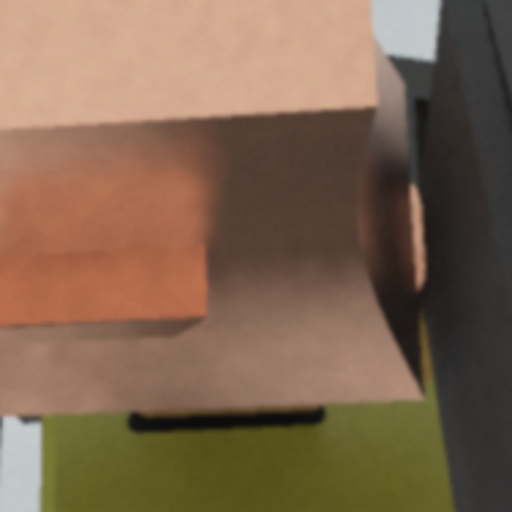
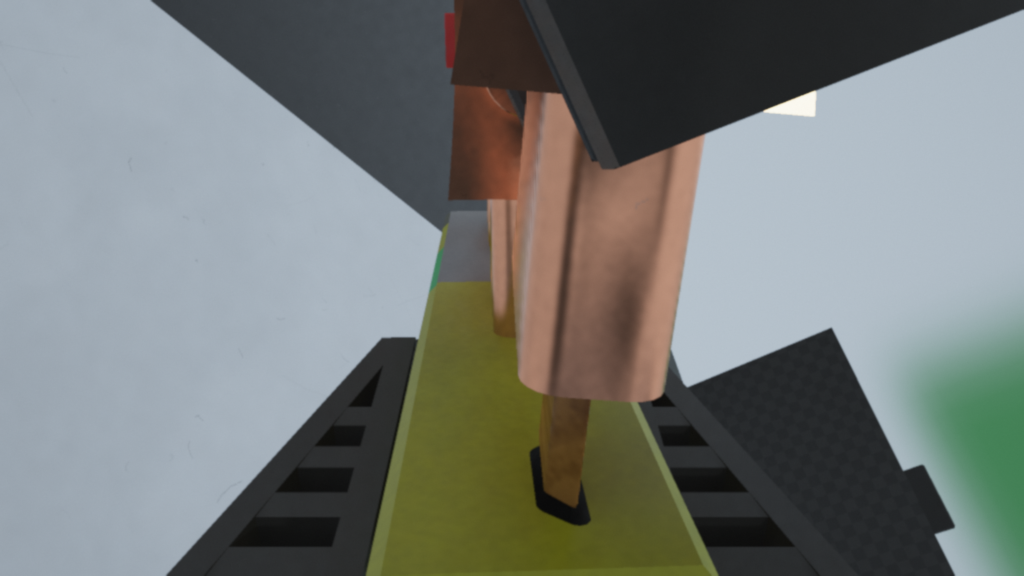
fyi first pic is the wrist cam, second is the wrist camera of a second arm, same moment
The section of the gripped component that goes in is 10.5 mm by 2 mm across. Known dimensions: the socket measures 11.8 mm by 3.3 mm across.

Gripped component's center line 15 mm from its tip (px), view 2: (580, 251)
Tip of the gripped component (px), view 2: (555, 464)

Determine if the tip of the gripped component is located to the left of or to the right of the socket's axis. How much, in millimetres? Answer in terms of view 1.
Right, 0.3 mm
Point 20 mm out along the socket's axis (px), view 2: (558, 181)
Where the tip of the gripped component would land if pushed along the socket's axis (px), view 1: (231, 402)
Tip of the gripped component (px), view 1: (229, 396)

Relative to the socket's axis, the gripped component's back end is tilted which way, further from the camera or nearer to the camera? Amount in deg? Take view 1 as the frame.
Nearer, 5°

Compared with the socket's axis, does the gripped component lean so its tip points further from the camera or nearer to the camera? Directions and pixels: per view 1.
Further
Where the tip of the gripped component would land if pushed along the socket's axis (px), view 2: (555, 474)
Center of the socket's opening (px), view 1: (225, 403)
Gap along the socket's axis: 0.8 mm
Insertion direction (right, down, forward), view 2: [0.01, 0.96, 0.27]
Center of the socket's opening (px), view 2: (556, 476)
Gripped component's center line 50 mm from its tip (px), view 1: (70, 27)
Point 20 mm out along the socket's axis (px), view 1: (192, 256)
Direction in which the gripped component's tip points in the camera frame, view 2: [-0.09, 0.95, 0.31]

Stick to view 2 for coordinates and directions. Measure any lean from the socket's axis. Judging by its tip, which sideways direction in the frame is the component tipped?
Left
